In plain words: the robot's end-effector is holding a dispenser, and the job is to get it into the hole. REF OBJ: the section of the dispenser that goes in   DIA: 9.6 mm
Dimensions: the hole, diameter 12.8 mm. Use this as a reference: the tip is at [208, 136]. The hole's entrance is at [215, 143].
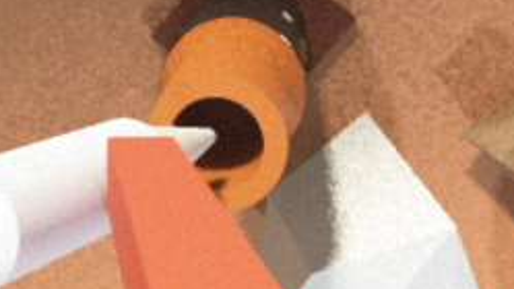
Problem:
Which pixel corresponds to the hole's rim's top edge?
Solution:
[216, 96]

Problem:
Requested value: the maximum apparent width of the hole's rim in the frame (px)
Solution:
97 px

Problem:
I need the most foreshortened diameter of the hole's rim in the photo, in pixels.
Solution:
92 px

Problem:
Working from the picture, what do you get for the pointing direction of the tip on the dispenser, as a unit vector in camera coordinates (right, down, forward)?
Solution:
[0.50, -0.03, 0.87]

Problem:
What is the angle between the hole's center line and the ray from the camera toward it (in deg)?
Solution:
14.1 degrees

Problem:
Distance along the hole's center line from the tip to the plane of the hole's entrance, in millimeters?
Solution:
Can't tell exactly from nearly end-on: probably 0 to 4 mm. A side view would help.

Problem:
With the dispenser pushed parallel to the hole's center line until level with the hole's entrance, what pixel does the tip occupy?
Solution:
[209, 135]

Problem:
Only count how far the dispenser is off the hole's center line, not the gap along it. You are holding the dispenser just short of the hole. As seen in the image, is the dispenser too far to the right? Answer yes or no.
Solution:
No

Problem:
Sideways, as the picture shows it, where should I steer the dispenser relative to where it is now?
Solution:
Further right

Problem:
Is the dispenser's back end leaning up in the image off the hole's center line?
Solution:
yes

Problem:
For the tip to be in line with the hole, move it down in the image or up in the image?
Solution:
down

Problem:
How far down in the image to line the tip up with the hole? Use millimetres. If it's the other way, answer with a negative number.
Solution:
1.1

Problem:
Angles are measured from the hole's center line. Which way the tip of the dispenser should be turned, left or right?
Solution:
It should be turned to the left.

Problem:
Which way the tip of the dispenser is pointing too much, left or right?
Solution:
It points too much to the right.
